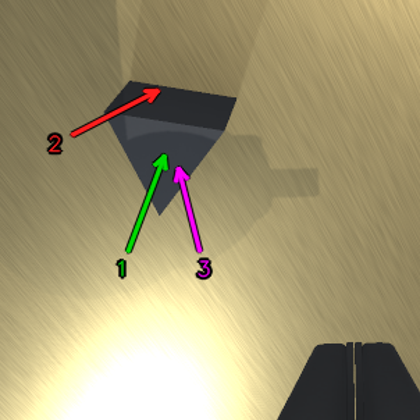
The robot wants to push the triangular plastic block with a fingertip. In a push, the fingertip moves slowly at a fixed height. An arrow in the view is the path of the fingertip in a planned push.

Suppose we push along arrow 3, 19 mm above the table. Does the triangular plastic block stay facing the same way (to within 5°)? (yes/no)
no
